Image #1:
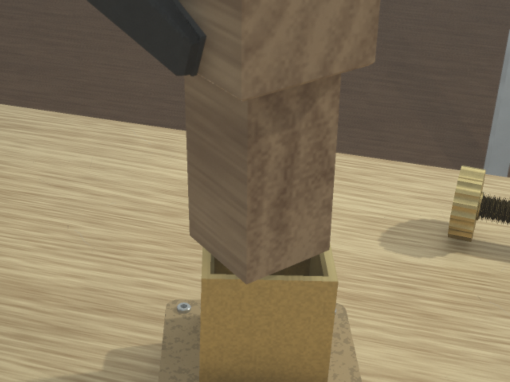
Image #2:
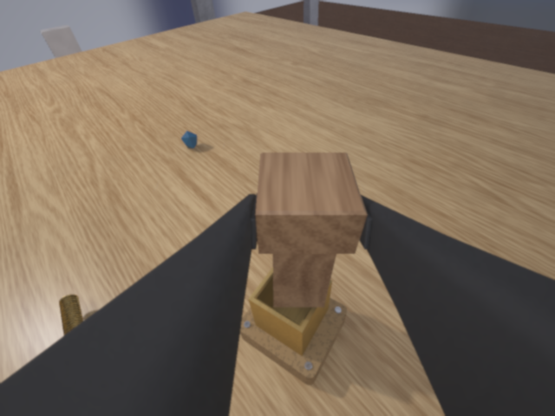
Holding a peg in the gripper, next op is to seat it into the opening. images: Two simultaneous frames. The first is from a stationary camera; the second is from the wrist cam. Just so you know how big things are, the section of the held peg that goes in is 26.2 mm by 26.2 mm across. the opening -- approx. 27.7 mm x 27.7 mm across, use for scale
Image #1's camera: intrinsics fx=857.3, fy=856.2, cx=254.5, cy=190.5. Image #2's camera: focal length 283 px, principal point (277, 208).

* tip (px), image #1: (258, 242)
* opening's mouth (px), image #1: (267, 244)
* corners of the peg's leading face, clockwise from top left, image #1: (189, 235), (269, 206), (329, 249), (246, 284)
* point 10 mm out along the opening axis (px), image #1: (269, 211)
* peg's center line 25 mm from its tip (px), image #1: (260, 158)
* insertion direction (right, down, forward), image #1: [-0.05, 0.89, 0.46]
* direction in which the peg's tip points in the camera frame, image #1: [-0.01, 0.86, 0.51]
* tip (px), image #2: (297, 285)
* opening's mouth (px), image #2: (290, 289)
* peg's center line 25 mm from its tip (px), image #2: (300, 257)
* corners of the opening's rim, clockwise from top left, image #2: (283, 261), (324, 282), (299, 323), (256, 297)
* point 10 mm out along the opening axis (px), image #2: (290, 280)
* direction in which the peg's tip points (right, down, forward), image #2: [0.00, 0.72, 0.69]
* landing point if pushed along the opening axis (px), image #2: (297, 287)
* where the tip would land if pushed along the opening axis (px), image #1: (258, 250)
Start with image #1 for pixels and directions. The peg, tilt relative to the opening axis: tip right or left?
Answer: right
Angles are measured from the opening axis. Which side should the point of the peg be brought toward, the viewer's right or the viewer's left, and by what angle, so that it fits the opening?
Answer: The viewer's left, 2°
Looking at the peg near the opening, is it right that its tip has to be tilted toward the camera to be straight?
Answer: Yes
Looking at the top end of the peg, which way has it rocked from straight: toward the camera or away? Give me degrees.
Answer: Toward the camera, 3°
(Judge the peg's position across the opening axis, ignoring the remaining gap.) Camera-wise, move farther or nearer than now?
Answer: Farther
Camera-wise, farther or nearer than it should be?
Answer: Nearer
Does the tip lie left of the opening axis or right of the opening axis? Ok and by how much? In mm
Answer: 2.2 mm left
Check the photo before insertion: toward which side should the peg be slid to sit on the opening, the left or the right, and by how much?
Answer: The right, 2.2 mm
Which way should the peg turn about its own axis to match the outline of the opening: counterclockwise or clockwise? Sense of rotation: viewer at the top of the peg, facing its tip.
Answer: clockwise
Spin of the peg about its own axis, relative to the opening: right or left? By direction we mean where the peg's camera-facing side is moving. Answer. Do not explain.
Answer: right
